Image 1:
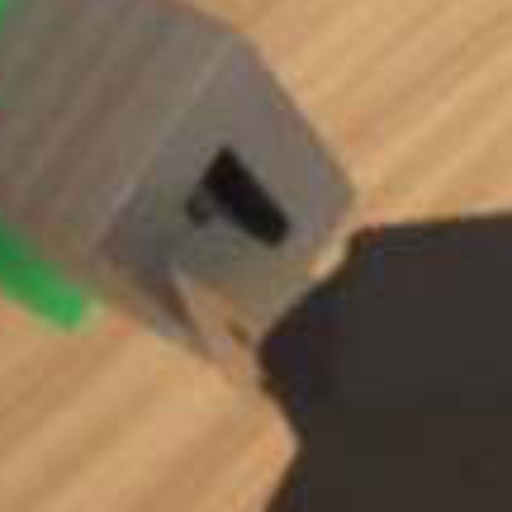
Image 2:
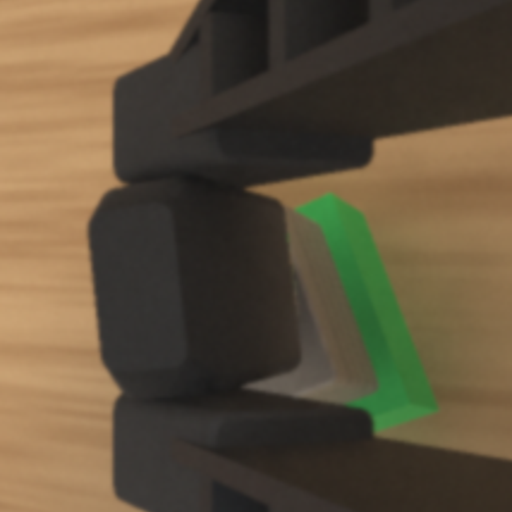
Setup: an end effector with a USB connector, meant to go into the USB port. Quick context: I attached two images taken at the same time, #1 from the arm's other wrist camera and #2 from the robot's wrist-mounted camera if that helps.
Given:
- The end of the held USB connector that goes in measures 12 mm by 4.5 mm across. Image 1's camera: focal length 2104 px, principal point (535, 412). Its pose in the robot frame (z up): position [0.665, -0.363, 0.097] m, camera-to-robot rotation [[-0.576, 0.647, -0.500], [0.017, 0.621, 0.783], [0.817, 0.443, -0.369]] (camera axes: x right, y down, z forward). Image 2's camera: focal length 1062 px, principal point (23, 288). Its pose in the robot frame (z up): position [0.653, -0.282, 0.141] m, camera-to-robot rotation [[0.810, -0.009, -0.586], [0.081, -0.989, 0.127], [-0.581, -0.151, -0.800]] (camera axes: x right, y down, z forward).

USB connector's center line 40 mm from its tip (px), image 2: (144, 288)
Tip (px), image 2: (275, 288)
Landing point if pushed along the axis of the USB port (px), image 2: (283, 291)
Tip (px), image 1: (220, 301)
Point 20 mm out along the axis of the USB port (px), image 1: (498, 354)
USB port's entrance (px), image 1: (240, 216)

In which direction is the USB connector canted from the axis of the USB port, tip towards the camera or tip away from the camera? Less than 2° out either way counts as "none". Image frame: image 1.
Away
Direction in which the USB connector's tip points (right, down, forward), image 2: [0.47, 0.00, 0.88]
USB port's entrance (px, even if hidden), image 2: (242, 309)
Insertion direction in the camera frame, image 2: [0.58, 0.15, 0.80]
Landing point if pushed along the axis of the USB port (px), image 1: (194, 287)

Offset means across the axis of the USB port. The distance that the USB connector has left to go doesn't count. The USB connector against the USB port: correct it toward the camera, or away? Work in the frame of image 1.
away

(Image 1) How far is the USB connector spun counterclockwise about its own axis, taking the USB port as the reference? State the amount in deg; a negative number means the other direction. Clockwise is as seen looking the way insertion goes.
-15.6
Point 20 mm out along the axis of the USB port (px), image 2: (159, 283)
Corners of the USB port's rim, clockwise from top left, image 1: (225, 141), (294, 225), (254, 285), (181, 206)
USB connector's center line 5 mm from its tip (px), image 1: (273, 334)

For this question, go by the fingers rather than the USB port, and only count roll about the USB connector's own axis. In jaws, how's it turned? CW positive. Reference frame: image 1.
-6.5°

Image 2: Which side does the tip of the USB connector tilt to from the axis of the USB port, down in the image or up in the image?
Up

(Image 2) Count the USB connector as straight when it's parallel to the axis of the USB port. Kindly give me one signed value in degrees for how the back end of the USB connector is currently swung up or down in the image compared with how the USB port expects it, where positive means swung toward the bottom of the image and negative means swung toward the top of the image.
+5.7°
